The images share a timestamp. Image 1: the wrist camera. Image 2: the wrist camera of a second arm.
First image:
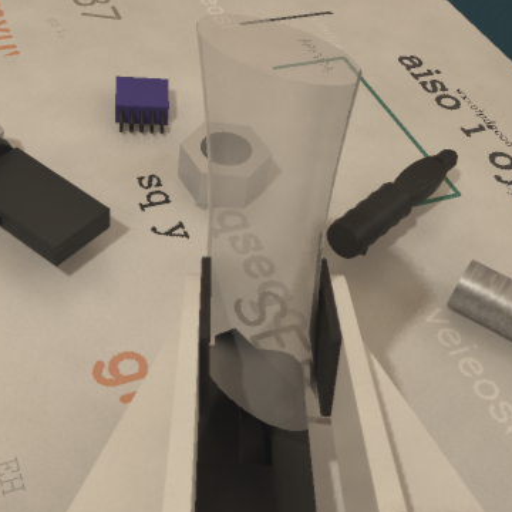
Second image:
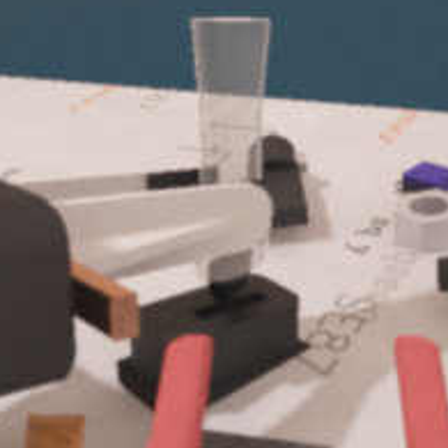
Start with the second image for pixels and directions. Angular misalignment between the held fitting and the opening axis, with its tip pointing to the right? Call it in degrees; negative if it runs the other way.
0
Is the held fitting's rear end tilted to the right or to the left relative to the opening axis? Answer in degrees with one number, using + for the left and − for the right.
0
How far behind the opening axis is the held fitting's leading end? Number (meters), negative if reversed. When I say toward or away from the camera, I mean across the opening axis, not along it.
0.002
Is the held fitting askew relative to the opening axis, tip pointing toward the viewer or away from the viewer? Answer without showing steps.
toward
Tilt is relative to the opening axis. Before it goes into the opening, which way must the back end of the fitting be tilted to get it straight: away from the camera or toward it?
The back end must be tilted 7° toward the camera.
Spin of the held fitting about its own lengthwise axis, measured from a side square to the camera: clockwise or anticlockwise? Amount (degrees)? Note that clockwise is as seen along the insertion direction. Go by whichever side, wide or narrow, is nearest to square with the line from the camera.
clockwise, 21°
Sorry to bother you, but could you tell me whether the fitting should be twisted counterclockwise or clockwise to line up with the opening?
Clockwise
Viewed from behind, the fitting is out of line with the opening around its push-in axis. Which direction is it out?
Counterclockwise
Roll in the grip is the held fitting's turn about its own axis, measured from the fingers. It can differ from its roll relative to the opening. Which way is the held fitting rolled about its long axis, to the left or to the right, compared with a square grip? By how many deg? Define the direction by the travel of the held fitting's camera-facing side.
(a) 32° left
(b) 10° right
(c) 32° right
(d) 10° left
c
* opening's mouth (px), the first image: (256, 417)
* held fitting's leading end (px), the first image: (251, 404)
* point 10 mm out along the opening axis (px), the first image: (262, 387)
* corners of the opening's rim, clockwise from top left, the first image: (241, 376), (268, 378), (273, 463), (242, 461)
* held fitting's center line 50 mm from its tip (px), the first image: (263, 210)
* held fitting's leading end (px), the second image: (230, 293)
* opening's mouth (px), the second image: (229, 304)
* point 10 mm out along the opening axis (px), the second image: (229, 275)
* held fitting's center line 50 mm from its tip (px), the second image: (231, 131)
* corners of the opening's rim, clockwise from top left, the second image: (191, 310), (254, 290), (267, 297), (203, 318)
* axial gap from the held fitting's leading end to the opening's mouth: 0.003 m
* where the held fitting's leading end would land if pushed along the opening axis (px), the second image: (230, 301)
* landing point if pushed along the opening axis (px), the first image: (250, 413)
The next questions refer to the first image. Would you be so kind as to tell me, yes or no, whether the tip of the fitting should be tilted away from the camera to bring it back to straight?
Yes
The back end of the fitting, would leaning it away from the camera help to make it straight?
No
